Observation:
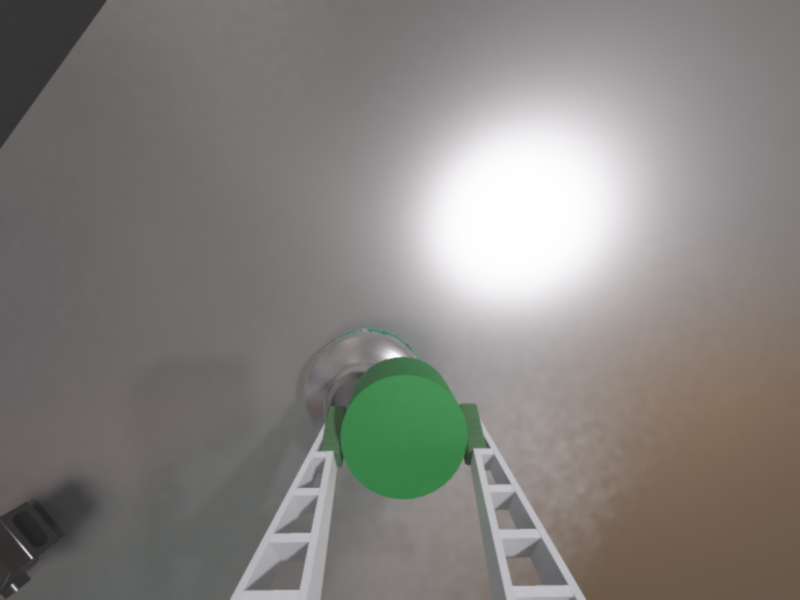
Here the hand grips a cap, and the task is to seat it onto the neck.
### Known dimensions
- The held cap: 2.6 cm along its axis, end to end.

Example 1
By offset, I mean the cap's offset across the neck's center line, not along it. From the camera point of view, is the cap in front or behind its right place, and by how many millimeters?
In front, 9.7 mm
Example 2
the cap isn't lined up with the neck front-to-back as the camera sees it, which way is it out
forward, toward the camera
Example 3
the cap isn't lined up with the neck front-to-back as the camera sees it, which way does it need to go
back, away from the camera
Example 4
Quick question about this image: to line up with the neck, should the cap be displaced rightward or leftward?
It should be displaced leftward.
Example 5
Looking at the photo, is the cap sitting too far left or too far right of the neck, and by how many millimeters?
Too far right, 16.1 mm
